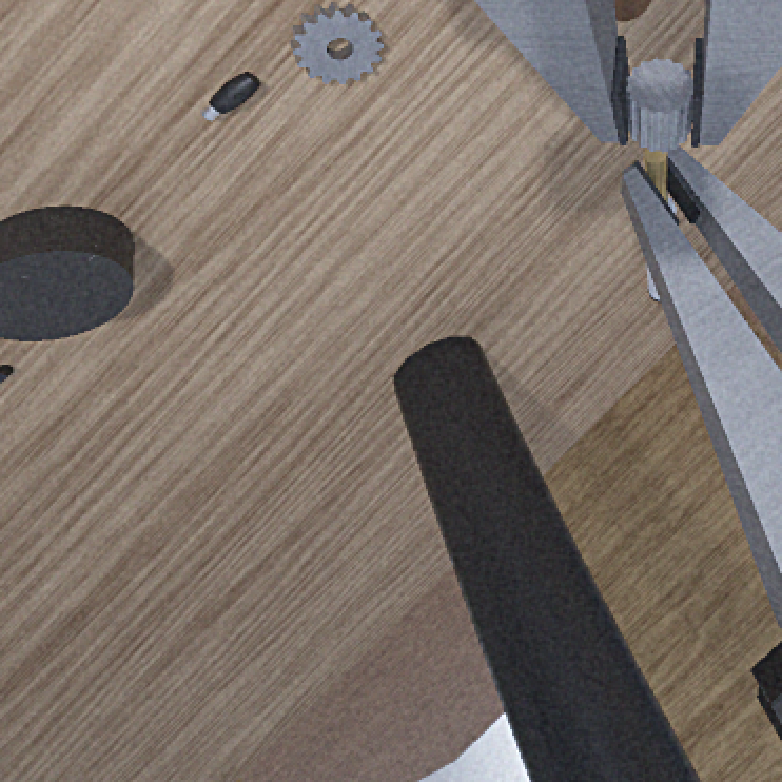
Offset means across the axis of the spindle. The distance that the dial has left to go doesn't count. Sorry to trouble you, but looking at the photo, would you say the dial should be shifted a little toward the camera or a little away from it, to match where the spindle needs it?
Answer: away
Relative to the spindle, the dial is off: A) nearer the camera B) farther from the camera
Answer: A
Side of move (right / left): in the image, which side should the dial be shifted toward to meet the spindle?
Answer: Left
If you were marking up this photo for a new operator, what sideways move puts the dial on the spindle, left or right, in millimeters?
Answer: Left, 1.4 mm
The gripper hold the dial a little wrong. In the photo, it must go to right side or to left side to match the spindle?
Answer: Left side
